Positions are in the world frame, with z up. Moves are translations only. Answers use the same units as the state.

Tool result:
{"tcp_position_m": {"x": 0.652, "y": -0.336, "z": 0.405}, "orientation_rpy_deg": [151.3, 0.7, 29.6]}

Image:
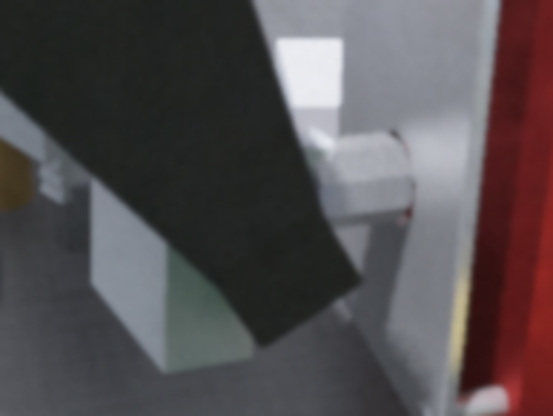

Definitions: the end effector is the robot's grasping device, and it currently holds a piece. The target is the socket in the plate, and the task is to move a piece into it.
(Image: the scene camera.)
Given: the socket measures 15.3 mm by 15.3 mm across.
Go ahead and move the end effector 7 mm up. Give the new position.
{"x": 0.652, "y": -0.336, "z": 0.412}
